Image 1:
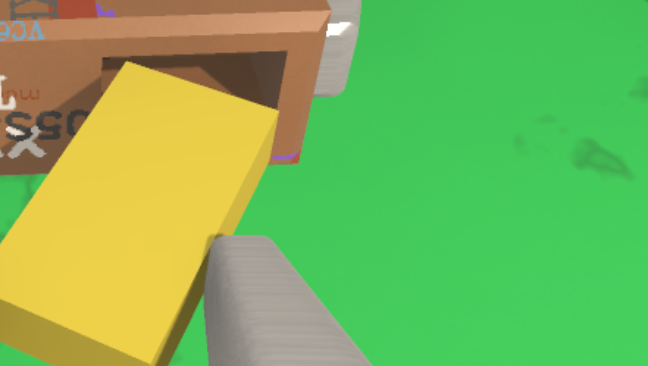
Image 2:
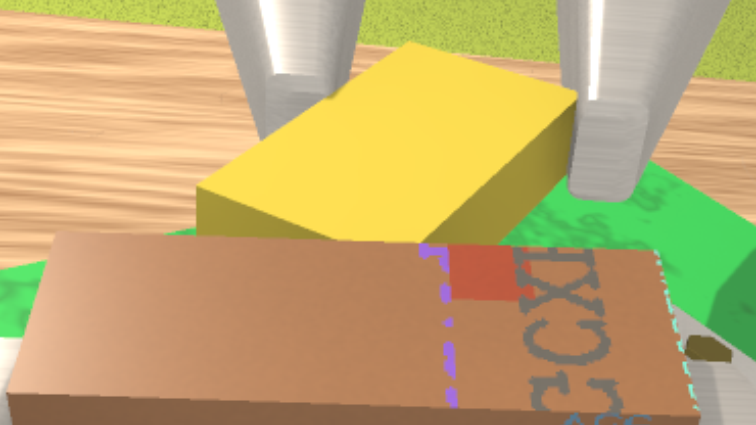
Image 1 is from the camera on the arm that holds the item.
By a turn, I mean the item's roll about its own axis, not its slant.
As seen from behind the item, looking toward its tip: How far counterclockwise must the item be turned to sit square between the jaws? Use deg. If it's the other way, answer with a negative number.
-1
